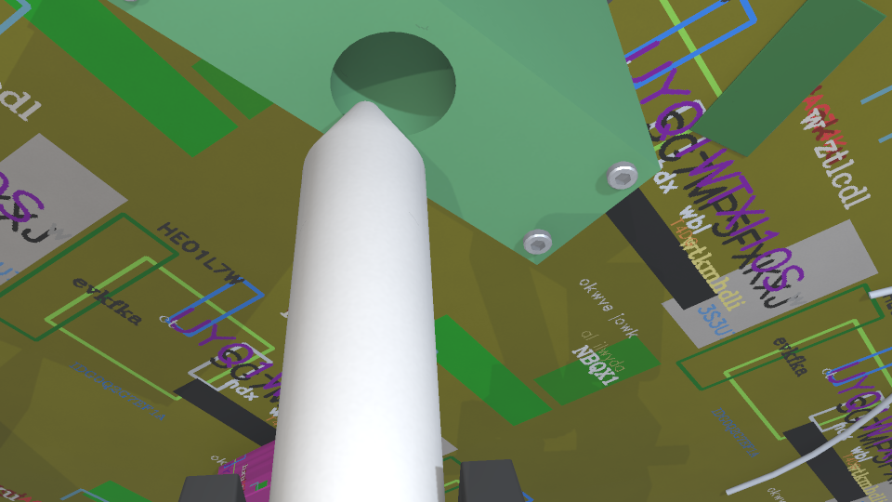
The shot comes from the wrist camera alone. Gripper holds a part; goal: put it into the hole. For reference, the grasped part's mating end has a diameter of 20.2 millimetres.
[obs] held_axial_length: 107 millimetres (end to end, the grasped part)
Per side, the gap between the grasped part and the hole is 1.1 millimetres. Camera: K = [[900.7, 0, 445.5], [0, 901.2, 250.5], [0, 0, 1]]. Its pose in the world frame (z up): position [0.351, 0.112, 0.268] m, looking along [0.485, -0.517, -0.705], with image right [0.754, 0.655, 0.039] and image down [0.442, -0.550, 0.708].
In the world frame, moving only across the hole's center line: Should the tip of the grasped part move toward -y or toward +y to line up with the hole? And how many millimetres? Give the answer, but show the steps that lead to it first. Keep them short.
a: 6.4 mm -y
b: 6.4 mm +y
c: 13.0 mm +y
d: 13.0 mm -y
Move to the right ≈ 4.8 mm, along [0.80, 0.60, 0.00]
Move further from the camera ≈ -4.4 mm, along [0.60, -0.80, 0.00]
y: 4.8 × 0.6 + -4.4 × -0.8 = 6.4 mm
Final answer: b
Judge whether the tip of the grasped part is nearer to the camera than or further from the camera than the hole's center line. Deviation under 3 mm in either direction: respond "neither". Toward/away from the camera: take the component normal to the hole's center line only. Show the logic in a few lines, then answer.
Tip at (365, 112), hole at (393, 86)
Gap along the axis ≈ 2.0 mm
Pushed straight in, it lands at (365, 106)
Its miss has a component of 20.4 px further from the camera
Scale that way ≈ 4.59 px/mm
Offset = 20.4 / 4.59 = 4.4 mm
Final answer: Further
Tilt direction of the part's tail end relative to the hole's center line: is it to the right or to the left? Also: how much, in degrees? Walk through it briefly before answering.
Tip at (365, 112)
50 mm back along its center line: (361, 316)
If it were straight, that would be at (356, 326)
The difference has a component of 4.6 px to the right
At about 7.17 px/mm, that's 4.6 / 7.17 = 0.6 mm
Its tail end leans asin(0.6 / 50) = 1° that way, so its tip points to the left
Final answer: Right, 1 deg
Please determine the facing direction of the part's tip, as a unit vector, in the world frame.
[0.01, -0.04, -1.00]
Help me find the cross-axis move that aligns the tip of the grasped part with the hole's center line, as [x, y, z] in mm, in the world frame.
[1.2, 6.5, 0.0]
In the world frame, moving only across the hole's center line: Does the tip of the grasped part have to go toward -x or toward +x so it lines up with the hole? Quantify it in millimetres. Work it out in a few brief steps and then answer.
Move to the right ≈ 4.8 mm, along [0.80, 0.60, 0.00]
Move further from the camera ≈ -4.4 mm, along [0.60, -0.80, 0.00]
x: 4.8 × 0.8 + -4.4 × 0.6 = 1.2 mm
Final answer: +x, 1.2 mm
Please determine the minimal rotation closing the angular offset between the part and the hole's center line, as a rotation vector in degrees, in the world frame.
[2, 1, 0]
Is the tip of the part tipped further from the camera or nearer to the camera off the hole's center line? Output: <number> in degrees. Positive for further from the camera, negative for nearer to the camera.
2
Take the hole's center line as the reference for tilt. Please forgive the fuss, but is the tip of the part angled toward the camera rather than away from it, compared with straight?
No
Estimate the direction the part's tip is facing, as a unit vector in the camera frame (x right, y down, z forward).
[-0.05, -0.68, 0.73]
